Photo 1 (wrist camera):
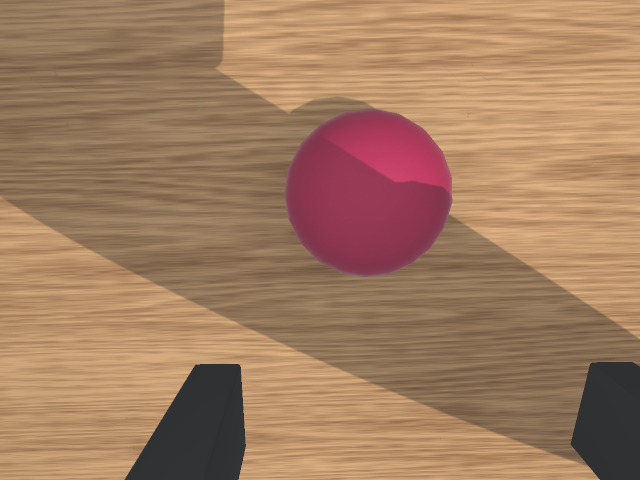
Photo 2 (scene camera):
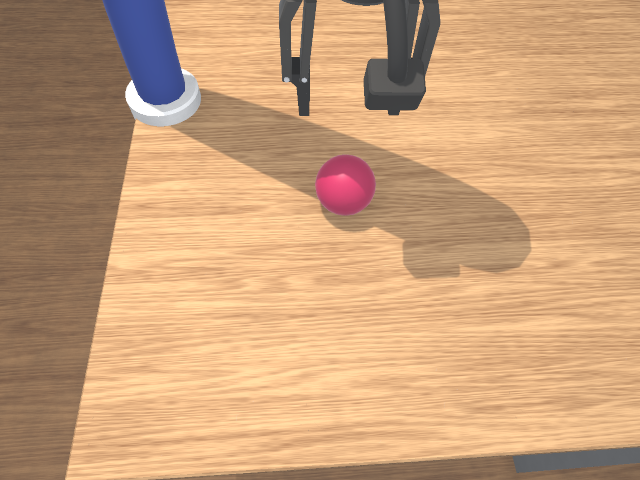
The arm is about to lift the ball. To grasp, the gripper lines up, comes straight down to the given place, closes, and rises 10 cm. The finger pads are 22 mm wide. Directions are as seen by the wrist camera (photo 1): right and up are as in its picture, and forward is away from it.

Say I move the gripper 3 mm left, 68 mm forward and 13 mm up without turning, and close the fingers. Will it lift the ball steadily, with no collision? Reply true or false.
false
